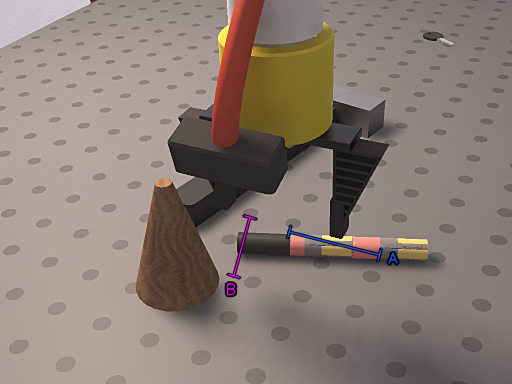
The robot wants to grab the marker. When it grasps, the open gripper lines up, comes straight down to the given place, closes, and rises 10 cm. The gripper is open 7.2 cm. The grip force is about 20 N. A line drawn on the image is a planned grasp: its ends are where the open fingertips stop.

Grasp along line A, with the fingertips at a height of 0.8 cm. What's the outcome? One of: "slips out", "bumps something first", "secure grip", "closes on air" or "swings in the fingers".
bumps something first
